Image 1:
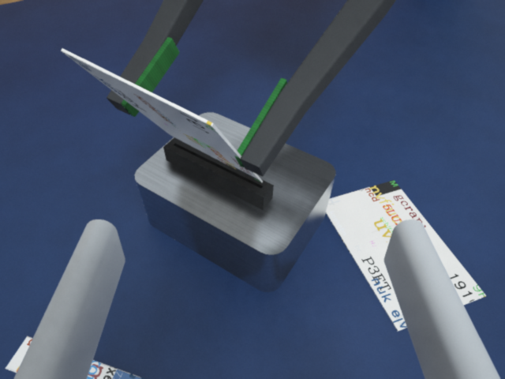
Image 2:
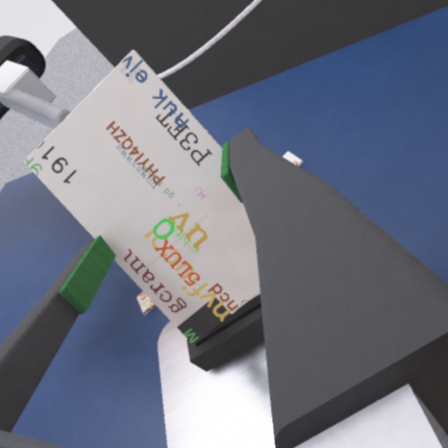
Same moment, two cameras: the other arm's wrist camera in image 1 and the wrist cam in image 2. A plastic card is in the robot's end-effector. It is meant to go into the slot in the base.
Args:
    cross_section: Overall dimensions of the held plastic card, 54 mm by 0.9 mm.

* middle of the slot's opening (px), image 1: (216, 164)
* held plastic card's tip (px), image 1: (215, 157)
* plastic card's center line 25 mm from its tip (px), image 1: (199, 143)
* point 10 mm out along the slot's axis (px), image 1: (214, 150)
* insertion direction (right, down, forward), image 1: [-0.01, 0.64, 0.77]
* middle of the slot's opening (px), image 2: (258, 306)
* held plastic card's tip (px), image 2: (250, 298)
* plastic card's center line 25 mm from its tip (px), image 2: (201, 244)
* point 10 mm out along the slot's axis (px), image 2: (243, 293)
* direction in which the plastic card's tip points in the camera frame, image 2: [0.67, 0.74, 0.05]
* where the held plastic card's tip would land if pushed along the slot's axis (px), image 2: (258, 305)
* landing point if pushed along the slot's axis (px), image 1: (215, 165)
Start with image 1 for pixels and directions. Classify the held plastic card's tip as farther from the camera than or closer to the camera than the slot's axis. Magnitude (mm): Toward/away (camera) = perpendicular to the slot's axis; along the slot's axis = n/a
0 mm
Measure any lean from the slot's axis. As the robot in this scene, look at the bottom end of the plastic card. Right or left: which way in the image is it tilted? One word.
right
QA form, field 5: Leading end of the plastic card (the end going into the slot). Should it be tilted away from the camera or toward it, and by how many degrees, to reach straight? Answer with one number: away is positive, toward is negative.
-30°
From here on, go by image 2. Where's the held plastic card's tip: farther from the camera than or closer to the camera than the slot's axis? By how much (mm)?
0 mm
